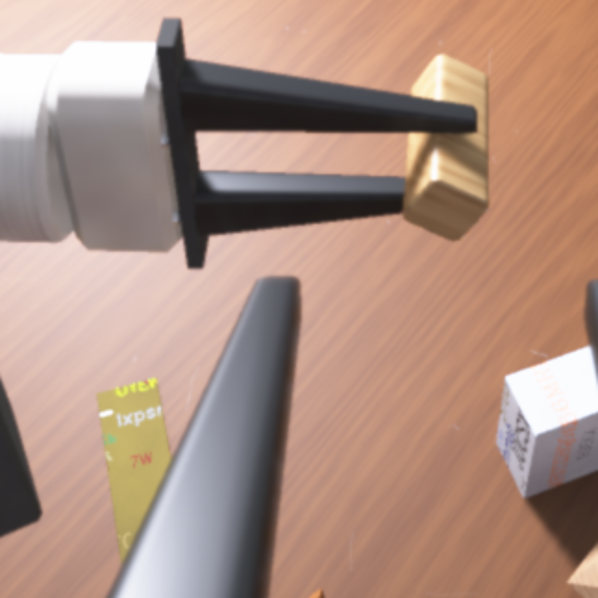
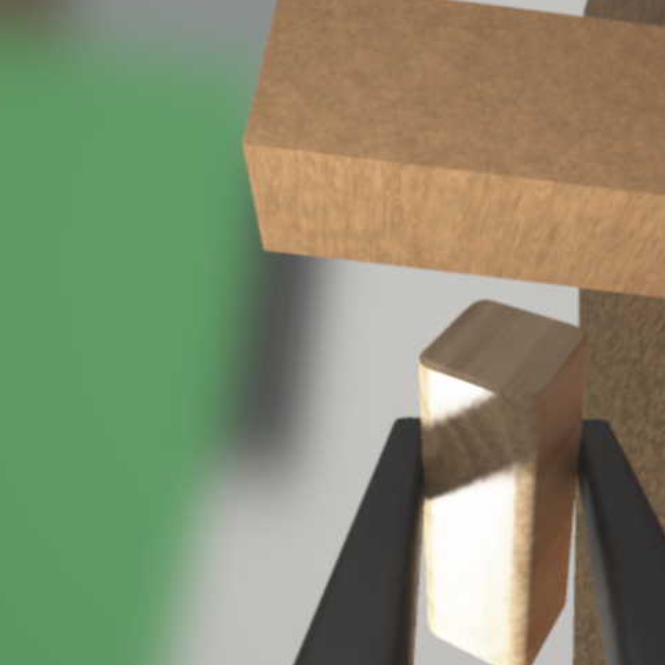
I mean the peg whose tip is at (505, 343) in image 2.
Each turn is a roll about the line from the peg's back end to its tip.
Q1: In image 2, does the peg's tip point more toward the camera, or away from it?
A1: Toward
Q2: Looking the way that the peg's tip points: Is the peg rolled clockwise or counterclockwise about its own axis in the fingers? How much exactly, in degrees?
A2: Counterclockwise, 29 degrees
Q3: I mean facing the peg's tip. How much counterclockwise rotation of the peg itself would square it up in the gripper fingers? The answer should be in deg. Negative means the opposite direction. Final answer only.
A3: 29
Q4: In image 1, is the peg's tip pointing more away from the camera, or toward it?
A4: Toward
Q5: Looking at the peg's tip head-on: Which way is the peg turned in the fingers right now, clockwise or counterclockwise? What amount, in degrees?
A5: Clockwise, 29 degrees
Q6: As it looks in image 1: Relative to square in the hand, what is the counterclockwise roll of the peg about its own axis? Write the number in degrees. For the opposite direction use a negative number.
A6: -29
